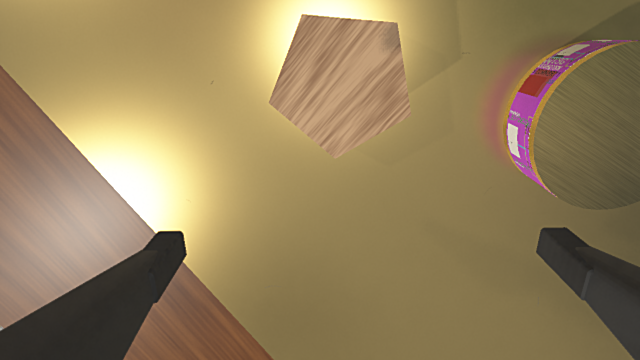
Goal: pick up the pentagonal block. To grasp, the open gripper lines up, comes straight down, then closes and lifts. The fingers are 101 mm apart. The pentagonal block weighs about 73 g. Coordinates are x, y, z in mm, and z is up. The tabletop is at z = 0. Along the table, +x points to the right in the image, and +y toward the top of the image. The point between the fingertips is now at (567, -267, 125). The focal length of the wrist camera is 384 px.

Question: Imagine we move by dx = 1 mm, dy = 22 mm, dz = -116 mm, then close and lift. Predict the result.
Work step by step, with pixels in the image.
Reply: Open fingertips: (253, 100) and (438, 98)
Their height above the table: 10 mm
Way in: clear.
The fingers overlap it by 30 mm from their tips.
Width at the pads: 67 mm
Once gripped, the pads press on it about 20° from head-on.
Weight: about 73 g
Center of mass: (340, 80), 12 mm horizontally from the middle of where it's gripped
The pads can hold that.
Answer: It's held firmly, and lifts cleanly.

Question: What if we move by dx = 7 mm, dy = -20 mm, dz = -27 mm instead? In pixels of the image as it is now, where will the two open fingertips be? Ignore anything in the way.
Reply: (235, 252) and (508, 249)

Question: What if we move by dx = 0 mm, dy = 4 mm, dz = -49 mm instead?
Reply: (225, 172) and (475, 169)
